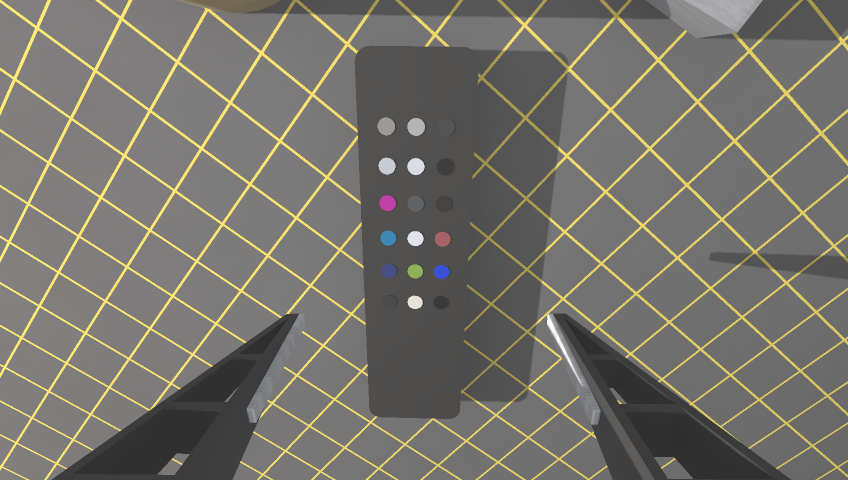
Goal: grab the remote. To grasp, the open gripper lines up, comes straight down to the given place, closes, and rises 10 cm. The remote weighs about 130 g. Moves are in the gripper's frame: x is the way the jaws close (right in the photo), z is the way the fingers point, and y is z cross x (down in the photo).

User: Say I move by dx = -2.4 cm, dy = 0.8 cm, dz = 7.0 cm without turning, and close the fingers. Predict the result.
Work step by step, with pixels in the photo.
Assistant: Open fingertips: [296, 253] and [455, 252]
Their height above the table: 1.2 cm
Way in: a finger hits the remote at [458, 261].
Answer: A finger hits the remote on the way in.

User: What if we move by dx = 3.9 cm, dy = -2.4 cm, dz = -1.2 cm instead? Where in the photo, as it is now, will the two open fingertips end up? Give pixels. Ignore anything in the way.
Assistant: [429, 263] and [717, 262]

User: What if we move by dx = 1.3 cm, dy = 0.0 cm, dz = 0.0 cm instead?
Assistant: [346, 319] and [589, 319]
